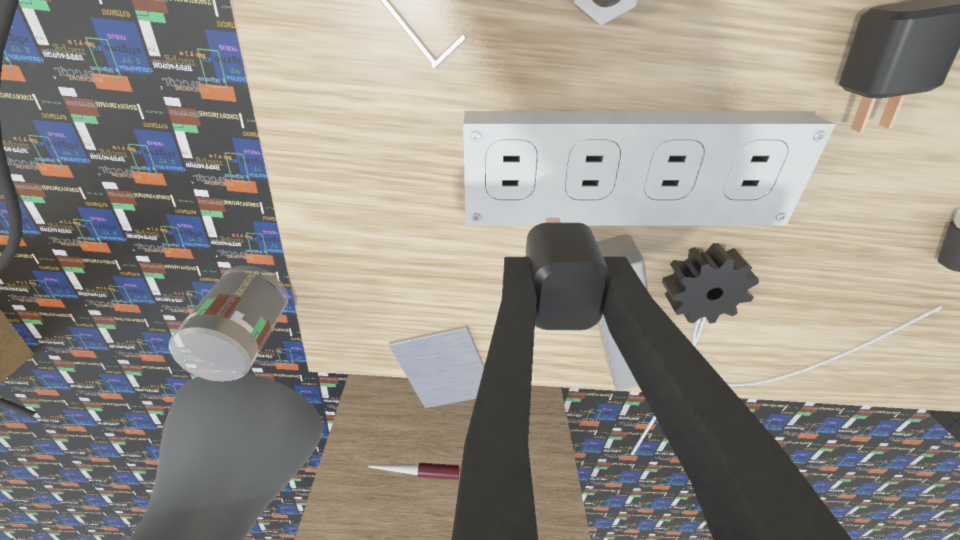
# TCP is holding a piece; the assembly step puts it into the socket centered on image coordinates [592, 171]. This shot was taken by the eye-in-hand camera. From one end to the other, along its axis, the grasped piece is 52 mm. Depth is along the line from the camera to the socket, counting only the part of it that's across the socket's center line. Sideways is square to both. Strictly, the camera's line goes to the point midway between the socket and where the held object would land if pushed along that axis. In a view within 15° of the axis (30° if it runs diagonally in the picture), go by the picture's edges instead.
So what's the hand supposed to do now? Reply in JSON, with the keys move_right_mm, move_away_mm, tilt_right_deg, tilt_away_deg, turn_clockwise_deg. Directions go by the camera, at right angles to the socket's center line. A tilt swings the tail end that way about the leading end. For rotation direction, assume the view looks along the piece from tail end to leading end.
{"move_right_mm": 28.0, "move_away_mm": -5.0, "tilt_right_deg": 0, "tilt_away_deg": 0, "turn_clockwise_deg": 0}
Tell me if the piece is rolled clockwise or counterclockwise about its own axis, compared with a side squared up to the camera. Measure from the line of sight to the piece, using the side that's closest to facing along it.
clockwise
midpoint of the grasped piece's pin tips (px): (550, 230)
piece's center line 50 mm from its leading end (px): (569, 300)
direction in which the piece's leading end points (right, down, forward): [0.00, -0.58, 0.81]
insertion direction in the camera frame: [0.00, -0.58, 0.81]
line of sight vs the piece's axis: 31.6°
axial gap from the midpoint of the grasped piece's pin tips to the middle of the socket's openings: 29 mm
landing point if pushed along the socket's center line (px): (543, 202)
